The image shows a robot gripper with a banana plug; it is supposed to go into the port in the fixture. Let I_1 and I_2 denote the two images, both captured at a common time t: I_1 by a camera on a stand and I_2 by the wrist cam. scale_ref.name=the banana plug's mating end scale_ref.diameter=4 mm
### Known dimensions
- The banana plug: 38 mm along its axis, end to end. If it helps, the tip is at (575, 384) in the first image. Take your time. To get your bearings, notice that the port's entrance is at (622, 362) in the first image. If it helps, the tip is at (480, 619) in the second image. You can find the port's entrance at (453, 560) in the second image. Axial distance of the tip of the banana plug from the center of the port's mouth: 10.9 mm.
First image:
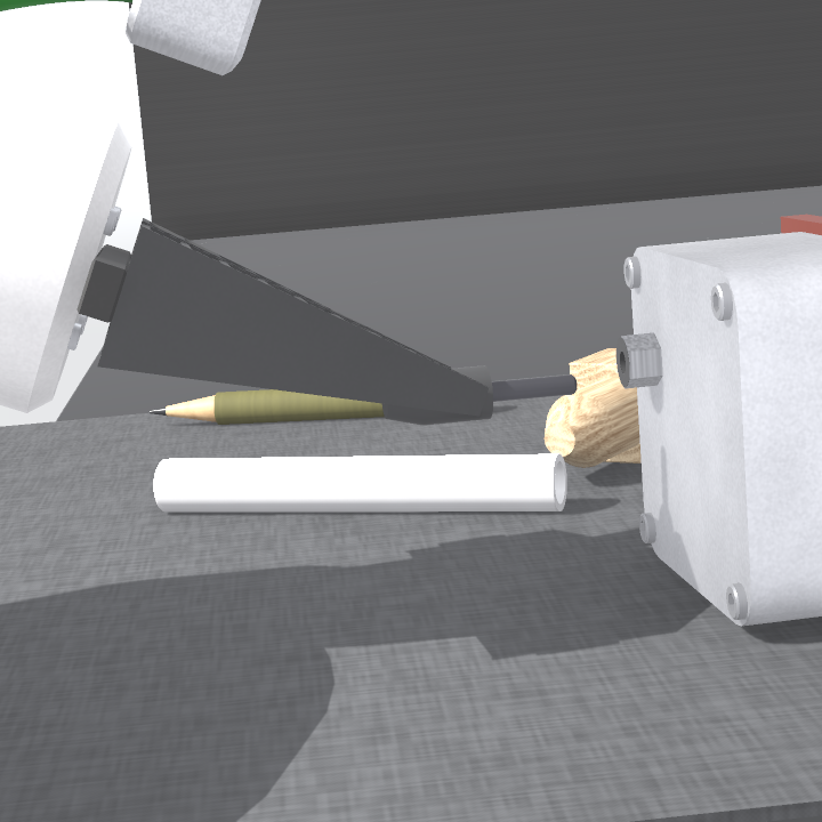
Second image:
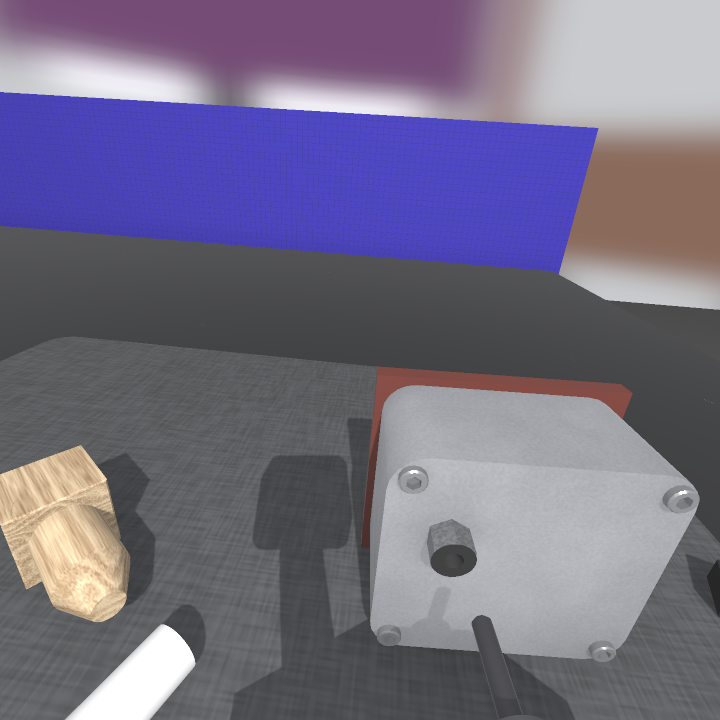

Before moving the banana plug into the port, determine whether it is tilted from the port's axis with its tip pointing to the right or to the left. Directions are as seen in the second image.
left
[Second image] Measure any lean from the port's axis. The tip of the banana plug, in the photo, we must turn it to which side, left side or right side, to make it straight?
right
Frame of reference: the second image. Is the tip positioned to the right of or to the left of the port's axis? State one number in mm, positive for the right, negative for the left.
3
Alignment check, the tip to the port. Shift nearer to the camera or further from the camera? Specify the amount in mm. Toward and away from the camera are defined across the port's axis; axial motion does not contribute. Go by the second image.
4 mm nearer
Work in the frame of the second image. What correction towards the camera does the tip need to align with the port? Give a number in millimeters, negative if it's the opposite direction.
4
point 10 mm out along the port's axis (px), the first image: (574, 367)
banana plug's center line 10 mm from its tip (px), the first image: (526, 388)
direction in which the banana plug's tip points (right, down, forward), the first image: [0.98, -0.09, 0.18]
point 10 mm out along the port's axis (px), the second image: (463, 604)
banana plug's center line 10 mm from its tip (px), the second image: (498, 676)
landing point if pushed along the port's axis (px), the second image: (468, 570)
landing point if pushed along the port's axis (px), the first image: (628, 378)
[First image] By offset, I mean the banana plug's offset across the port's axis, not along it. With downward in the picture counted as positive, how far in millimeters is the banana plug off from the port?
+3 mm
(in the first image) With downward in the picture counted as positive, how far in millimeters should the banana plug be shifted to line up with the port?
-3 mm
